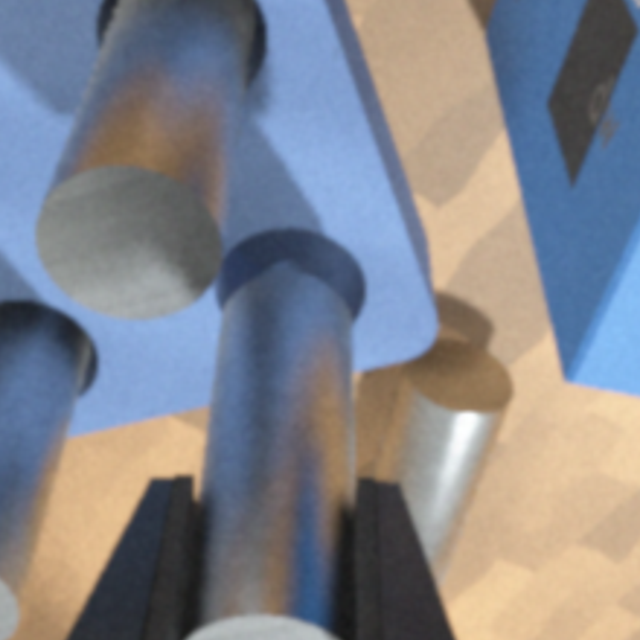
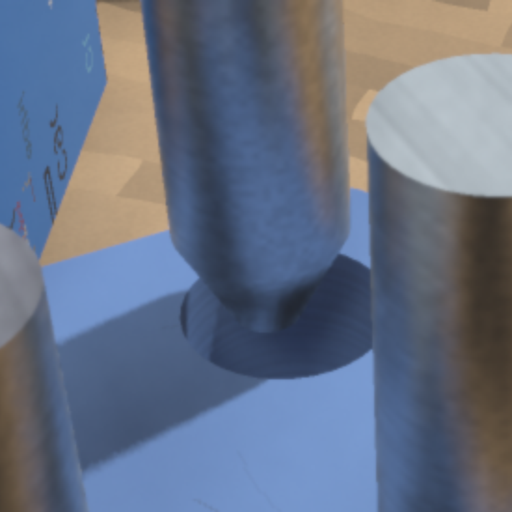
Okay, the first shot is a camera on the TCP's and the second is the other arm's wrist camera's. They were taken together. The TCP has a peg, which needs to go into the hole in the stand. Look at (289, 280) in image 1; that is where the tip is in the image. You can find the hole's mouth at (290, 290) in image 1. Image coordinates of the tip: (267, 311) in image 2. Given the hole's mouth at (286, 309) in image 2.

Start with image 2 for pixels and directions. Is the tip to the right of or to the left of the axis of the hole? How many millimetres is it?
Left, 1.9 mm

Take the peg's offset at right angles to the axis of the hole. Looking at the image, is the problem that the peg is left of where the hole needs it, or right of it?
It's left of it.
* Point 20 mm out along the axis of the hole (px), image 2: (274, 144)
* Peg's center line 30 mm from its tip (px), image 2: (246, 51)

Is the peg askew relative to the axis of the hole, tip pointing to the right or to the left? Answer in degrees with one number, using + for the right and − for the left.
0
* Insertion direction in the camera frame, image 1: [0.07, -0.54, 0.84]
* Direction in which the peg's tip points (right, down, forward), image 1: [0.07, -0.54, 0.84]

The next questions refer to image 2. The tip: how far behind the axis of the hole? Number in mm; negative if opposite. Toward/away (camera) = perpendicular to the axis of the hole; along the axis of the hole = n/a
-0.2
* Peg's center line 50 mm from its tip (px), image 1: (273, 554)
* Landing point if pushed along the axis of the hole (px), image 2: (267, 312)
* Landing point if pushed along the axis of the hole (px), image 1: (289, 279)
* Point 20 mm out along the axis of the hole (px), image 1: (284, 382)
